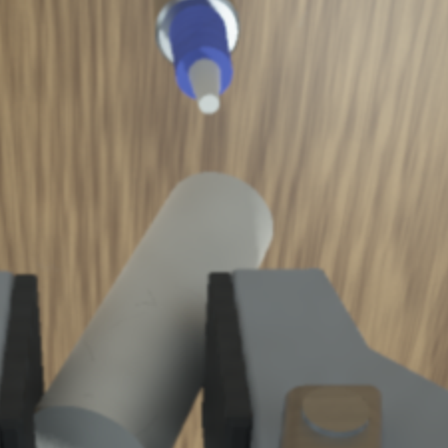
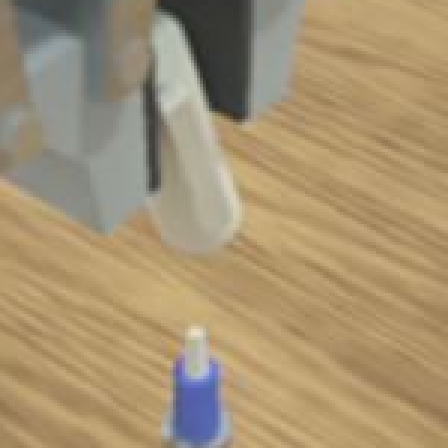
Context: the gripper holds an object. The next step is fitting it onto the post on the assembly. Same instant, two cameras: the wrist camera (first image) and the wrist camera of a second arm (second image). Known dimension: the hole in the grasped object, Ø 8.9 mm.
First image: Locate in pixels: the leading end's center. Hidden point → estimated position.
[220, 219]
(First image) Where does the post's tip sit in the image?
[209, 104]
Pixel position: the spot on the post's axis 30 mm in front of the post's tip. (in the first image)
[230, 239]
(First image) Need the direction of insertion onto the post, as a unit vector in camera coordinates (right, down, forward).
[-0.01, -0.61, 0.79]
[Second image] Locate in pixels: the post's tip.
[195, 332]
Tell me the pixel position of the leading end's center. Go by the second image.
[199, 217]
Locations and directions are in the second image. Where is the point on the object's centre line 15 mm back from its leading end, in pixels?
[175, 158]
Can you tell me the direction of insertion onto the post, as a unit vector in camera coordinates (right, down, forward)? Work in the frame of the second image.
[0.00, 0.66, 0.76]
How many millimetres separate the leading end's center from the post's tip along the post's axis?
24 mm
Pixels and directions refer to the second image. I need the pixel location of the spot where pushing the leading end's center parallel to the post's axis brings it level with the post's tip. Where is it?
[200, 338]
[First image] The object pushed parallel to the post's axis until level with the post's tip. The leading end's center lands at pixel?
[204, 113]
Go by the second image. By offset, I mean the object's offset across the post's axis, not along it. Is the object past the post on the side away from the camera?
No
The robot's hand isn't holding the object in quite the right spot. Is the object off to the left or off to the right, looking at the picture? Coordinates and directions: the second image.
It's off to the right.
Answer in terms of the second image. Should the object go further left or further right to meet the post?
left
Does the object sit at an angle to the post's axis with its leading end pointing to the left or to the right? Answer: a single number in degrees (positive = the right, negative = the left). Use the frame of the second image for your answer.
12
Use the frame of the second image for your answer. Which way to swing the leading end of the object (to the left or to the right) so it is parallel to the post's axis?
Left
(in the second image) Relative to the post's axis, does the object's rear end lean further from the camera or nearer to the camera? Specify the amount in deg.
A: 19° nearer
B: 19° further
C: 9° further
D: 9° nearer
A
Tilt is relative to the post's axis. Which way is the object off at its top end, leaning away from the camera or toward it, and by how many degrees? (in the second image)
Toward the camera, 19°
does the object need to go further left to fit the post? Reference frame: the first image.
no
